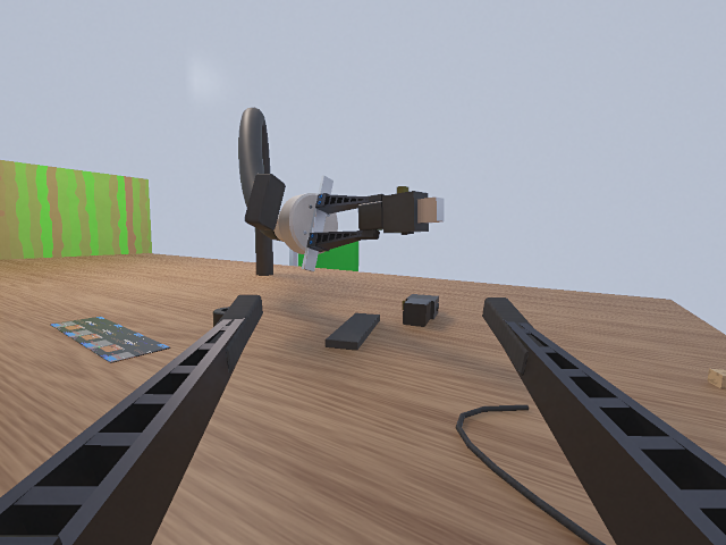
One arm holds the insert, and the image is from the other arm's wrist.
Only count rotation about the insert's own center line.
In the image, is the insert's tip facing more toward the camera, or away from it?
Toward
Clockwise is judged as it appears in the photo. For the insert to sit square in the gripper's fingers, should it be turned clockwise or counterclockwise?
Clockwise
